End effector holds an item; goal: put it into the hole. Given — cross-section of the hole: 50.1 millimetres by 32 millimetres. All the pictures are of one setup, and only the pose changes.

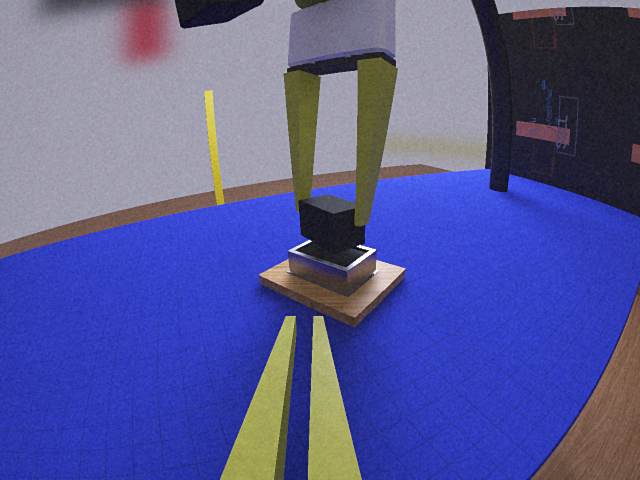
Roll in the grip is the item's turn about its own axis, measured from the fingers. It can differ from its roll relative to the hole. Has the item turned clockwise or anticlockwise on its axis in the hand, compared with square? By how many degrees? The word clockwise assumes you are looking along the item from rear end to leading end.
Clockwise, 17 degrees
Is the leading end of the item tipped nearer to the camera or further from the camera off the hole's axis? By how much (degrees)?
0 degrees
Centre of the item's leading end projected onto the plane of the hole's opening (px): (331, 249)
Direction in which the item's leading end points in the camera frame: [0.04, 0.92, 0.40]

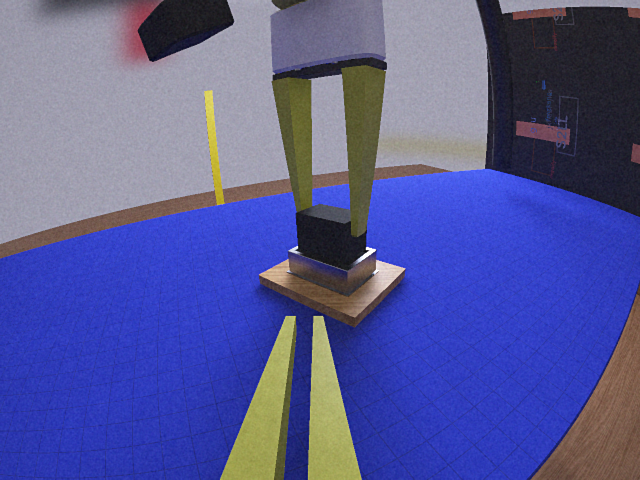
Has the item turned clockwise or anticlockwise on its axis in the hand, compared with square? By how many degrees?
0 degrees
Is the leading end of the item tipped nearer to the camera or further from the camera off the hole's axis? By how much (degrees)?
0 degrees
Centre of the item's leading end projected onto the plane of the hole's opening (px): (331, 250)
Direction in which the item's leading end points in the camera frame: [0.04, 0.92, 0.40]

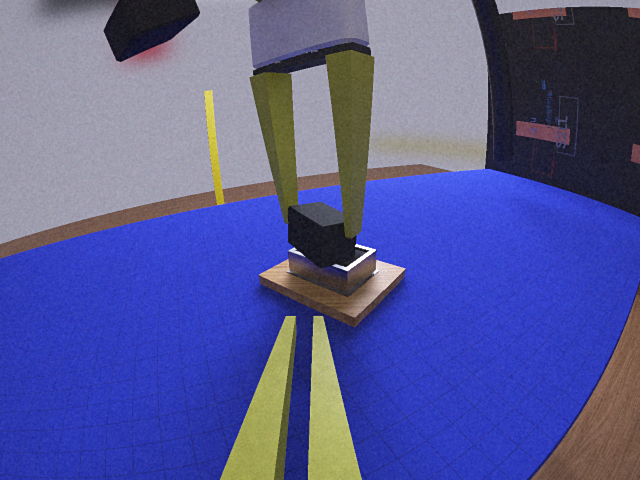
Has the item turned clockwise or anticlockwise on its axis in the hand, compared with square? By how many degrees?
Clockwise, 18 degrees
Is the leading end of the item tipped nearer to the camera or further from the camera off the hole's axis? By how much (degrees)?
Further, 1 degree
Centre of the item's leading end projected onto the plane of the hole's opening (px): (319, 258)
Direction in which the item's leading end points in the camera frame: [-0.05, 0.91, 0.41]

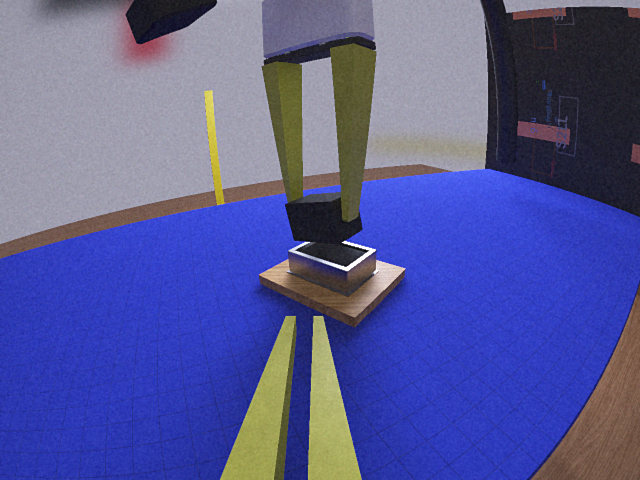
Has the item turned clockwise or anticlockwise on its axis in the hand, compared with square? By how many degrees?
0 degrees
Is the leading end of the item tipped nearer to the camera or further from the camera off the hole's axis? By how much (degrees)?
Nearer, 5 degrees
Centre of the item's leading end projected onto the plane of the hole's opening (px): (328, 252)
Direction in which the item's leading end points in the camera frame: [0.21, 0.93, 0.30]

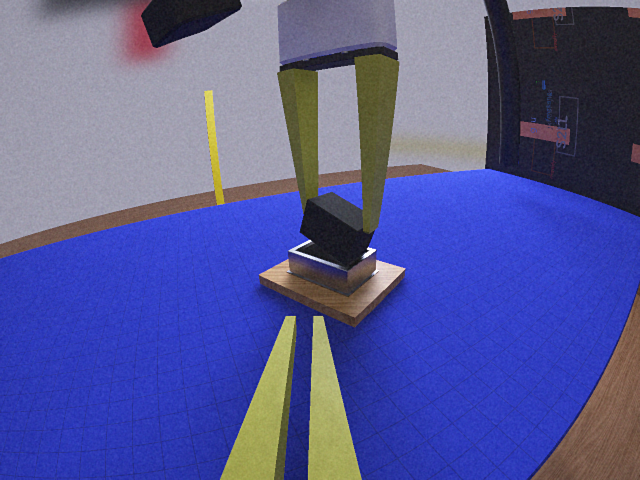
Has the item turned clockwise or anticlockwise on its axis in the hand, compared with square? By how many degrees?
0 degrees
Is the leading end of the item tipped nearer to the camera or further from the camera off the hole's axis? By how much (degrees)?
Further, 12 degrees
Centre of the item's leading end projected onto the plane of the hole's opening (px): (333, 251)
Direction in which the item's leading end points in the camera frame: [-0.23, 0.79, 0.57]

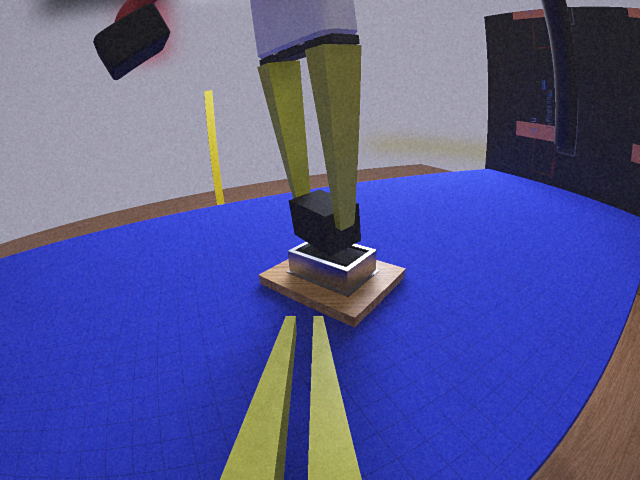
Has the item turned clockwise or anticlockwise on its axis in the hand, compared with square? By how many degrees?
0 degrees
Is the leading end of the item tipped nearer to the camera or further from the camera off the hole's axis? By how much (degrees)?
Further, 6 degrees
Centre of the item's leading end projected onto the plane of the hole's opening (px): (327, 253)
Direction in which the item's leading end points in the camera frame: [0.12, 0.86, 0.49]

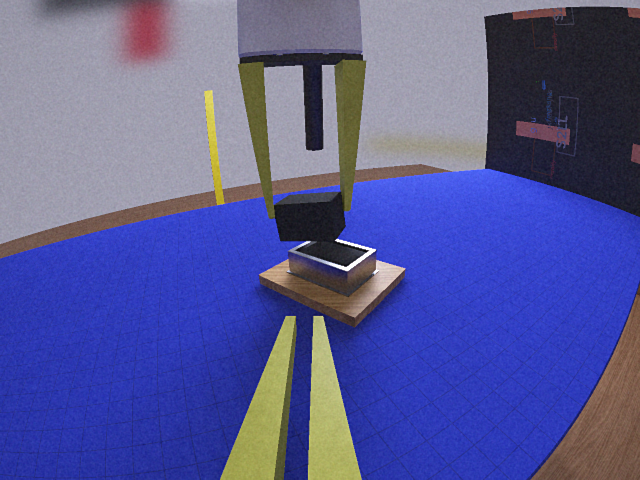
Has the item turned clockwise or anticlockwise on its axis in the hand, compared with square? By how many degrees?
Clockwise, 30 degrees
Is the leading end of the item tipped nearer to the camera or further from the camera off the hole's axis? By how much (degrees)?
Nearer, 1 degree
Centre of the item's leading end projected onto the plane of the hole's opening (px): (314, 247)
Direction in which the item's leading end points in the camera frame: [0.15, 0.91, 0.37]

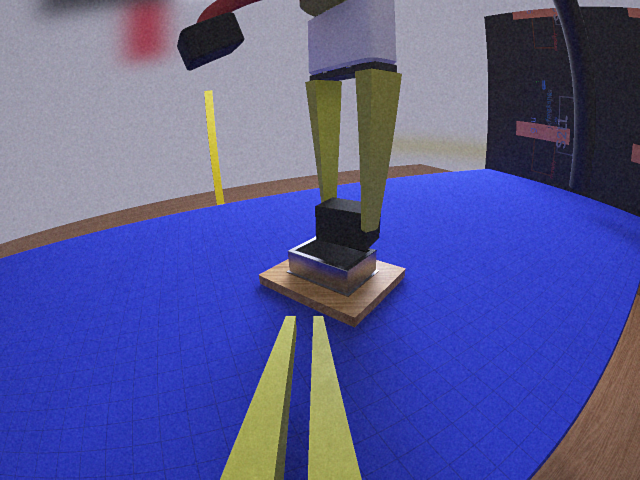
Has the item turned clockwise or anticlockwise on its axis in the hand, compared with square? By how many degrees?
Anticlockwise, 29 degrees
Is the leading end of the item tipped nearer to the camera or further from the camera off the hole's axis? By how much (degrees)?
Further, 1 degree
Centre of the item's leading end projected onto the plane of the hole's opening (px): (348, 240)
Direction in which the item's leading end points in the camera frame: [0.02, 0.91, 0.41]
